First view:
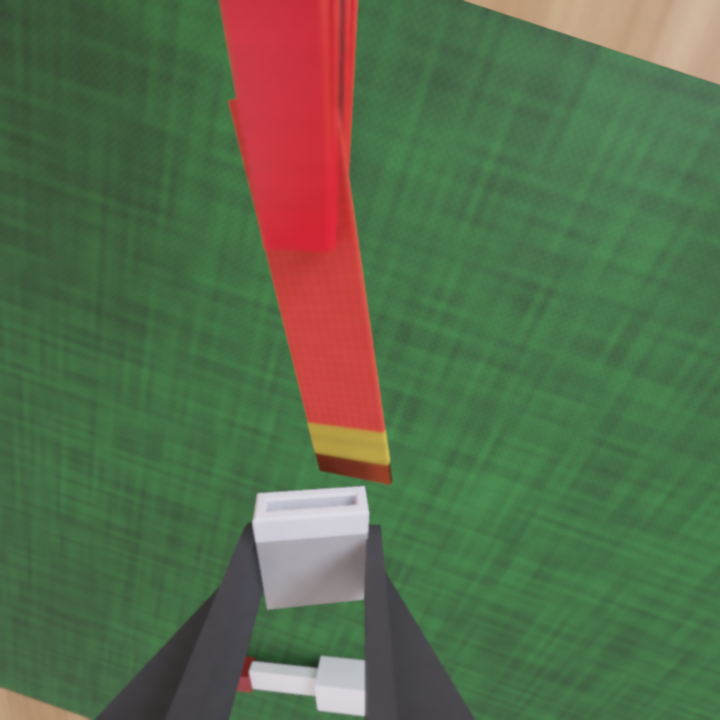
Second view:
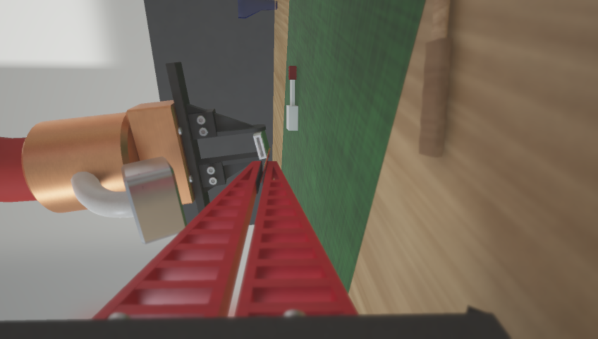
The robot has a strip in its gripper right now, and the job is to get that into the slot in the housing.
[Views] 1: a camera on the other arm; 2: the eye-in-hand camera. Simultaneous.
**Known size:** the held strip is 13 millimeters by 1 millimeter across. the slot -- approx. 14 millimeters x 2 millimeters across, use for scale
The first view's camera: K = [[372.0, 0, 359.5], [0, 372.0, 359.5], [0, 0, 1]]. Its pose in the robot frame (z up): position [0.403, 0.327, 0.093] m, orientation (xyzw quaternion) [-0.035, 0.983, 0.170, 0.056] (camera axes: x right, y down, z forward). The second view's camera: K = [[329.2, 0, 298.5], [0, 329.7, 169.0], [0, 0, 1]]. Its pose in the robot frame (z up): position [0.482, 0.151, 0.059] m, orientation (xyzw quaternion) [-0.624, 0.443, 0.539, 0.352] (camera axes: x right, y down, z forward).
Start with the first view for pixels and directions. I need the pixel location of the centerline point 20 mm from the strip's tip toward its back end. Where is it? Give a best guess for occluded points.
[333, 369]
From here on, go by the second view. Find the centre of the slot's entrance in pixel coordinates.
[260, 147]
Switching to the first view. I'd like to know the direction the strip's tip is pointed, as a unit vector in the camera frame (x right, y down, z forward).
[0.15, 0.89, 0.42]
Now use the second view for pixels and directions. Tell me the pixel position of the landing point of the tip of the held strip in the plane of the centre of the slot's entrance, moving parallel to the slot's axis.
[267, 155]
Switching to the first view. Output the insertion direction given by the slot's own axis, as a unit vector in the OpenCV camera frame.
[-0.03, 0.87, 0.49]
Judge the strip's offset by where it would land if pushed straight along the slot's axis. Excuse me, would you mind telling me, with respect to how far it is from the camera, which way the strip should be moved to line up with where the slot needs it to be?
Nearer the camera
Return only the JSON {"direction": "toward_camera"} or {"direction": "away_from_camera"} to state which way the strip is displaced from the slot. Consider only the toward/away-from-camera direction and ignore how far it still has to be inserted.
{"direction": "away_from_camera"}
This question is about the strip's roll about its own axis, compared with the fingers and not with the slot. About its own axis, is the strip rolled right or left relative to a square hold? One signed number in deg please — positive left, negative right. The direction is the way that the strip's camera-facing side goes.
+17
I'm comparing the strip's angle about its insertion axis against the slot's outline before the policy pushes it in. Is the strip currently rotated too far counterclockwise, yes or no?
No.
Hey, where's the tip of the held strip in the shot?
[354, 475]
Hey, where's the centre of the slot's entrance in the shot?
[311, 501]
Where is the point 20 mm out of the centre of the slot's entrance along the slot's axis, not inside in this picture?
[306, 396]
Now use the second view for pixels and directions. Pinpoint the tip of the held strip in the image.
[267, 156]
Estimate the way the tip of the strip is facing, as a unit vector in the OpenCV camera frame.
[-0.06, -0.19, 0.98]
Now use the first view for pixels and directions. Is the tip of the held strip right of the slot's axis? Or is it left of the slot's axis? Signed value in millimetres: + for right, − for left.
+7
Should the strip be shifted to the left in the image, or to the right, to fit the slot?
It should be shifted to the left.
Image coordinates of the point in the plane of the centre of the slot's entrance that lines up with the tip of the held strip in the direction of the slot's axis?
[354, 481]
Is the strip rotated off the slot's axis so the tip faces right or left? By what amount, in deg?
10° right
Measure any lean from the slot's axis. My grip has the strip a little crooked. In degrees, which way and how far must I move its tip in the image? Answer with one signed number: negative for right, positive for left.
10°
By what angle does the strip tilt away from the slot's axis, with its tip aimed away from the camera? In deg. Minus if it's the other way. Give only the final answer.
-4
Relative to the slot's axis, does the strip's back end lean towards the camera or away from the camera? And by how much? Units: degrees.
4° away
